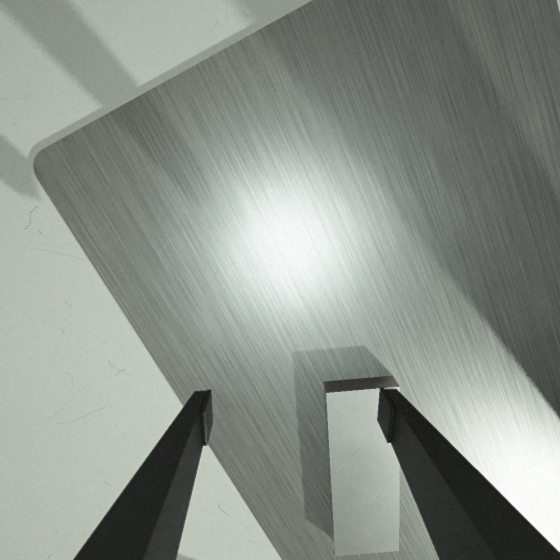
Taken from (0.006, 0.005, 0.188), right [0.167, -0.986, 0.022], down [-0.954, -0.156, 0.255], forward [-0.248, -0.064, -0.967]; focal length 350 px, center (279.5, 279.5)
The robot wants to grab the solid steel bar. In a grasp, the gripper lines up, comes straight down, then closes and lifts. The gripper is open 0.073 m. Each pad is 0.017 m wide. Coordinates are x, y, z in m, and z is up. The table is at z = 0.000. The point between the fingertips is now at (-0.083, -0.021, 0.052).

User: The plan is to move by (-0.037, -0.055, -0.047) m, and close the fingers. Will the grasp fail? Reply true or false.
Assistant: false
